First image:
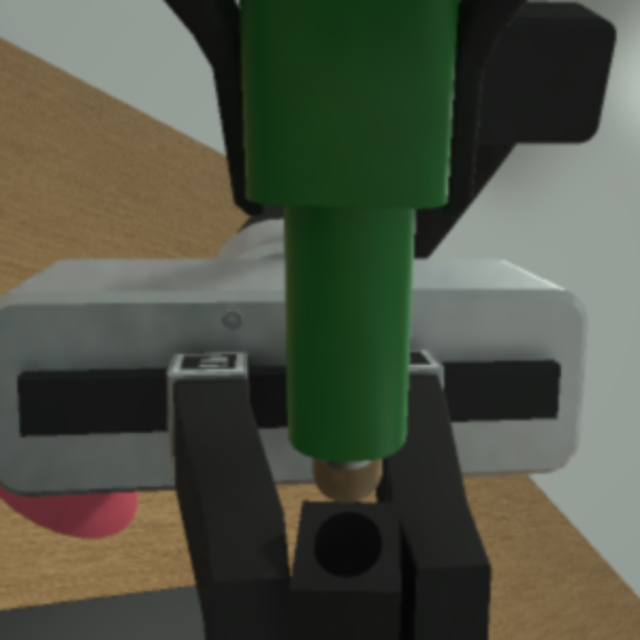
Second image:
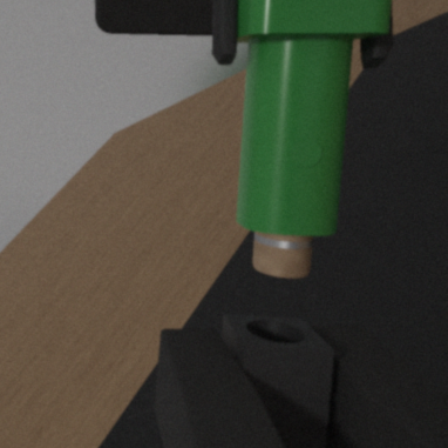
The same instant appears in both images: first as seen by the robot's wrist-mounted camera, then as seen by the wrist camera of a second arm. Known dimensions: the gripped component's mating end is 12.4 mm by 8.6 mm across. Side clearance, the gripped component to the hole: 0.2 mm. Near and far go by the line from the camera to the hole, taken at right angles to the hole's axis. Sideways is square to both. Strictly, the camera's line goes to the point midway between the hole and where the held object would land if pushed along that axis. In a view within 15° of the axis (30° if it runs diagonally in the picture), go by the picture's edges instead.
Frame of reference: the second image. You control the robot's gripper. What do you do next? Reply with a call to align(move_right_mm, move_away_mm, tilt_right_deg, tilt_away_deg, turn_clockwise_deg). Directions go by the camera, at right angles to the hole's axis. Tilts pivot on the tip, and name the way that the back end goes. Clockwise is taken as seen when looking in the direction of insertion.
align(-0.1, -0.1, 0, 0, 0)
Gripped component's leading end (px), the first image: (347, 473)
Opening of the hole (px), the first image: (347, 542)
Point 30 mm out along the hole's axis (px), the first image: (349, 335)
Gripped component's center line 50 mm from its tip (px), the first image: (351, 64)
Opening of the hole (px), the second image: (274, 331)
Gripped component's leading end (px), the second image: (280, 269)
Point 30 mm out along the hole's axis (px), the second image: (288, 156)
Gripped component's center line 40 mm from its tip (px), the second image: (299, 27)
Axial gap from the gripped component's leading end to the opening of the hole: 10.8 mm
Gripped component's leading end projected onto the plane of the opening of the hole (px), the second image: (275, 330)
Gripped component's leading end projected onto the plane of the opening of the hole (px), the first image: (346, 543)
